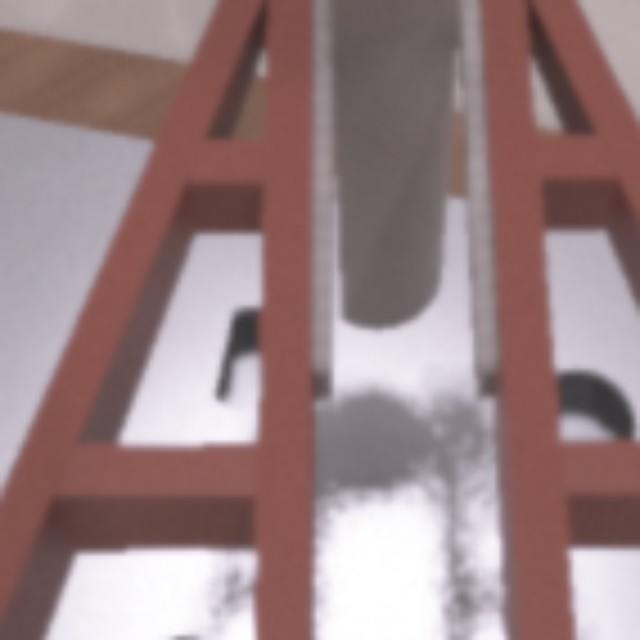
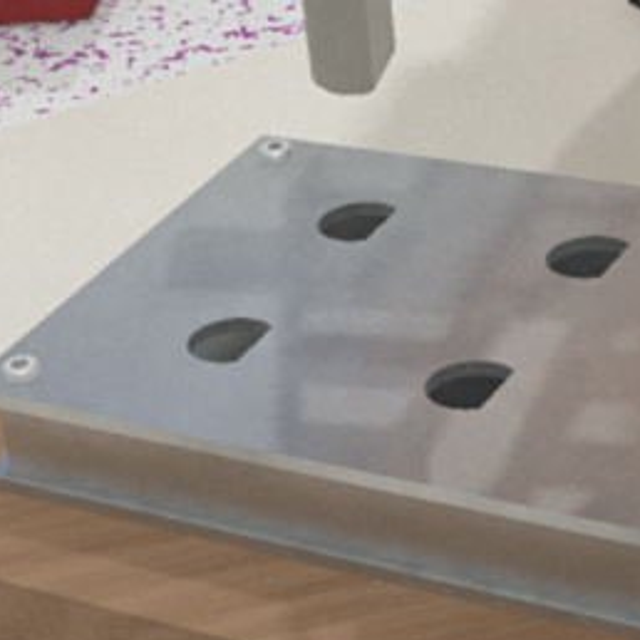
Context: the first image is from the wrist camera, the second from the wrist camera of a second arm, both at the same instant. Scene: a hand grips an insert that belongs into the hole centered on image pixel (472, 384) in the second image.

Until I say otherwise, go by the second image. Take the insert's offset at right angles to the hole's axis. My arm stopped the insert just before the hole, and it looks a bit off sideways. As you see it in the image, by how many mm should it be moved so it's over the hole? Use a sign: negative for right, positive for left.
-10.2 mm
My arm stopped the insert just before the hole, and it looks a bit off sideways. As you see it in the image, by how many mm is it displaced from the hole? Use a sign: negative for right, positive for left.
+10.2 mm
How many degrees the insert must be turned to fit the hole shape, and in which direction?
12° clockwise
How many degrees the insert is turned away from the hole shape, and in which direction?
12° counterclockwise
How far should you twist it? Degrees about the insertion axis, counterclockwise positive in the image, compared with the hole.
-12
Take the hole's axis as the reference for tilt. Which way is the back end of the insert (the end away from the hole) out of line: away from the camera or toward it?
Toward it
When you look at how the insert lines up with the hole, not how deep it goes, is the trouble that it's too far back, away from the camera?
Yes
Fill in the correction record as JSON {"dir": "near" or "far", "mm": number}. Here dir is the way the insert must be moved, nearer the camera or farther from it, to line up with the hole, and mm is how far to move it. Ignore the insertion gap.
{"dir": "near", "mm": 7.4}
